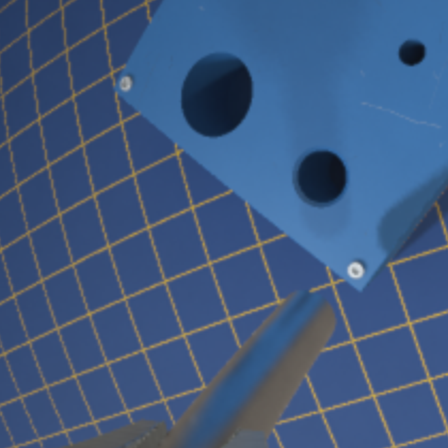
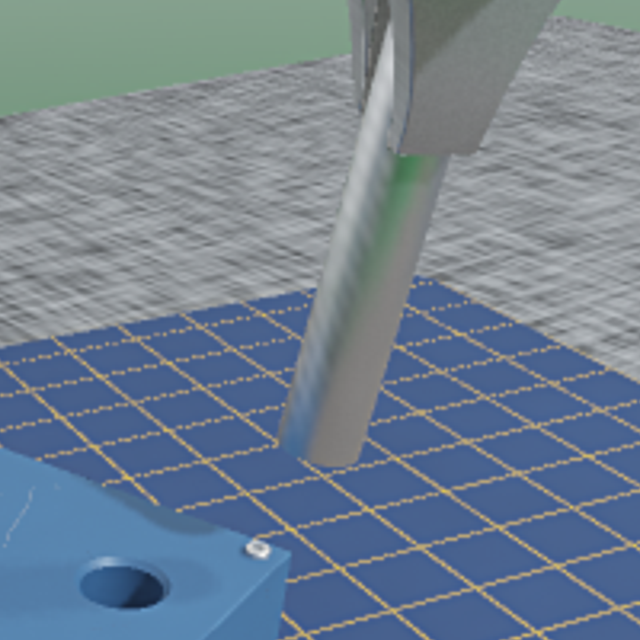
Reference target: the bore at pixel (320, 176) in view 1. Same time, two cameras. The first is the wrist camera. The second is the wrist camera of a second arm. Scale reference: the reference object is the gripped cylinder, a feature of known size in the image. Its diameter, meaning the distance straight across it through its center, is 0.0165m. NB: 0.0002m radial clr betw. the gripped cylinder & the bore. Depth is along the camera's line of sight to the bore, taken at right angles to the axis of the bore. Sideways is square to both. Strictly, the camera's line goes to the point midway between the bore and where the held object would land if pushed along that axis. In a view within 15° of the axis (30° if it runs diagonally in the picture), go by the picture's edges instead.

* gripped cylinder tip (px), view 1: (307, 317)
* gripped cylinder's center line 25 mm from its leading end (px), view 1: (274, 361)
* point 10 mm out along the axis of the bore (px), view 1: (309, 179)
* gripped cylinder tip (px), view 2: (317, 446)
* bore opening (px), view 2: (122, 582)
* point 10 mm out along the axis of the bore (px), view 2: (126, 539)
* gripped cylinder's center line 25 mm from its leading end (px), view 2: (352, 327)
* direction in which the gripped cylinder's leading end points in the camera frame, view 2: [-0.19, 0.80, 0.57]
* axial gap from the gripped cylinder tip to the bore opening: 29 mm
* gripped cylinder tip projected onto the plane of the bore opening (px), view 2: (296, 571)
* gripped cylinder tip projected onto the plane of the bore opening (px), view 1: (337, 290)

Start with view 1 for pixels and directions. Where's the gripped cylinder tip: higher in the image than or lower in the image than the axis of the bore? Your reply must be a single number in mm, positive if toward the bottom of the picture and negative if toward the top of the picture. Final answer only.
+35

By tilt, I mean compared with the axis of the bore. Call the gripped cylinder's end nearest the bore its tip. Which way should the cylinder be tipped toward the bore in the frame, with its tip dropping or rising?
dropping

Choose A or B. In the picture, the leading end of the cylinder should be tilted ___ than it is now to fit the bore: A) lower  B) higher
A

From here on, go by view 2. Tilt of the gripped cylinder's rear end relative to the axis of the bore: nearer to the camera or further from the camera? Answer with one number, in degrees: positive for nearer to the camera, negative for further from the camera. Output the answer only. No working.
-2
